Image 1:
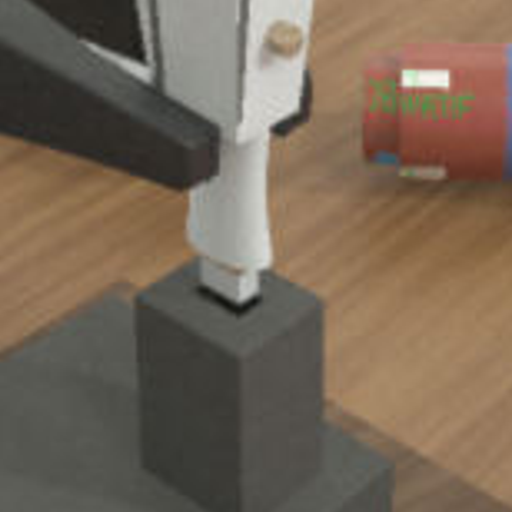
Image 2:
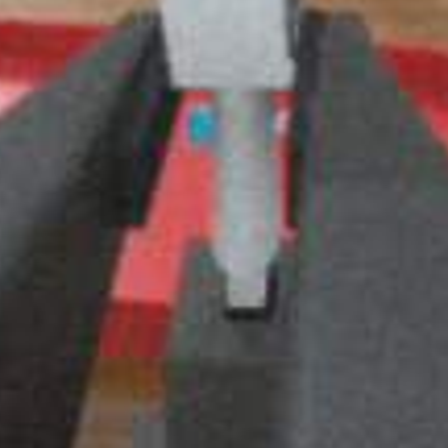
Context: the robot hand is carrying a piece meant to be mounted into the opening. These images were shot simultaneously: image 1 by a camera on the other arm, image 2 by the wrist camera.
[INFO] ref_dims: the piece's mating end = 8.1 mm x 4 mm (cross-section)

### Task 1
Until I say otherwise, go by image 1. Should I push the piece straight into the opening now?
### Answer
Yes. It's lined up and straight, so slide it straight in.
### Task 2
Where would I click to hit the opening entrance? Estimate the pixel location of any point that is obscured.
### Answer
(229, 295)
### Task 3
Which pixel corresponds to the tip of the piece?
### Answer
(229, 287)
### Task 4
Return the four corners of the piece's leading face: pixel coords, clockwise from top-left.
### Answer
(202, 282), (220, 271), (256, 291), (239, 303)
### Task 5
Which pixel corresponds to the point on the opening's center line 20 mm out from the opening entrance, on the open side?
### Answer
(227, 182)
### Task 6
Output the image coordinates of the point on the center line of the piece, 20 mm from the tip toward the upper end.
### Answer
(227, 174)
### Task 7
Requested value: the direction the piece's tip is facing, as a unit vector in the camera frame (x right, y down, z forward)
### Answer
[-0.03, 0.91, 0.40]
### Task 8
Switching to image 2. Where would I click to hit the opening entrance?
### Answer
(252, 293)
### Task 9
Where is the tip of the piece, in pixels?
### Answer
(249, 286)
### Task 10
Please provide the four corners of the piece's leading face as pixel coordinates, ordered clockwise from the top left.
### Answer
(236, 265), (267, 265), (262, 307), (230, 307)
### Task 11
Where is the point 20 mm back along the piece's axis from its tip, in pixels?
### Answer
(243, 139)
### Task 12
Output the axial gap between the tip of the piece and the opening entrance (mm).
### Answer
1.2 mm
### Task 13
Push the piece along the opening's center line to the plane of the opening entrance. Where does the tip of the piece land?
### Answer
(249, 294)
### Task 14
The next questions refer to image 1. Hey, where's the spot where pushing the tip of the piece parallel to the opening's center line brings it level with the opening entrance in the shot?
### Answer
(229, 293)
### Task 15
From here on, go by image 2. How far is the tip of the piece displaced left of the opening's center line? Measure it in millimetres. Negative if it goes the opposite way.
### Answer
0.3
